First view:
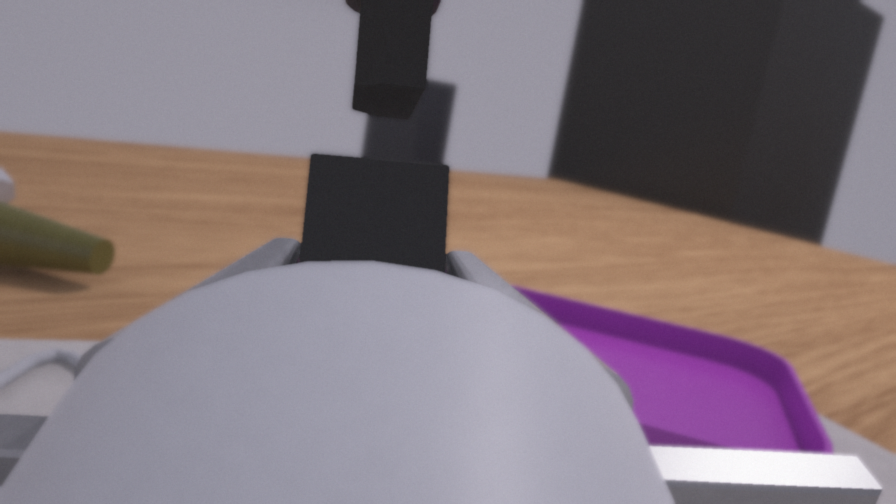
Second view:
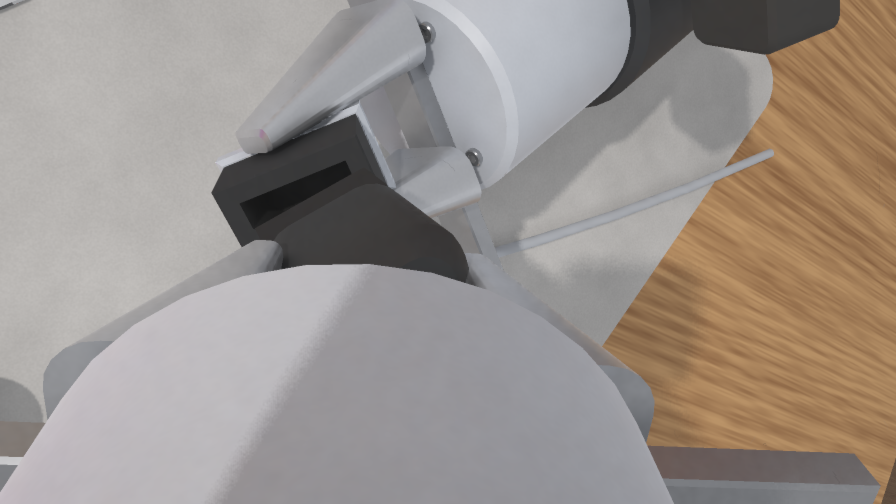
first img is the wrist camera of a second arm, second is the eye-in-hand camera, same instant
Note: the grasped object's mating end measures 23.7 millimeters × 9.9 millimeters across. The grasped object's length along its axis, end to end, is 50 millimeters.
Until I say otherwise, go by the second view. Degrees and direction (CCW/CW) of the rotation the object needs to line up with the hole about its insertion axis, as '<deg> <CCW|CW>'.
3.0 CW

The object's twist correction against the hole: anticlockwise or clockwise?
The twist correction is clockwise.

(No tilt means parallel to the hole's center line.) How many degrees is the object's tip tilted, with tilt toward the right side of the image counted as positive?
-12.5°

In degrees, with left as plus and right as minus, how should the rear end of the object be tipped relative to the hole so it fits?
+12.5°

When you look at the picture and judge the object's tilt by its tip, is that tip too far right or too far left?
The tip is too far left.

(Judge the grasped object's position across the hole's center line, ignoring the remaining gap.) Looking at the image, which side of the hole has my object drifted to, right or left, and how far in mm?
Right, 4.2 mm

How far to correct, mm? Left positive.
4.2 mm

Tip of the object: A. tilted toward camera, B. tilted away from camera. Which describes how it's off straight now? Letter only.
B

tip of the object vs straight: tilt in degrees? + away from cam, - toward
+8.5°

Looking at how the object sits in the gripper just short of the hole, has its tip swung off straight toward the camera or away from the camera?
Its tip has swung 8.5° away from the camera.

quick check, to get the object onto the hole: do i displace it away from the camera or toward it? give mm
away from the camera, 2.6 mm
